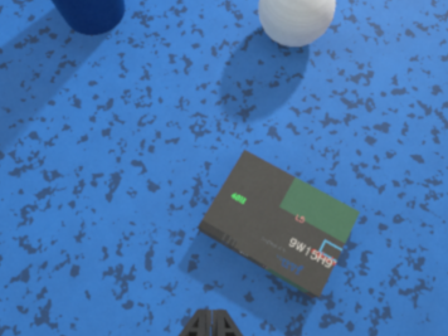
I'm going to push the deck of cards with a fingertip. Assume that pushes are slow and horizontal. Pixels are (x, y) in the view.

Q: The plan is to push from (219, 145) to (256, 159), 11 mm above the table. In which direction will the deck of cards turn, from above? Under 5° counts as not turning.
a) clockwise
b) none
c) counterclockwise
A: a
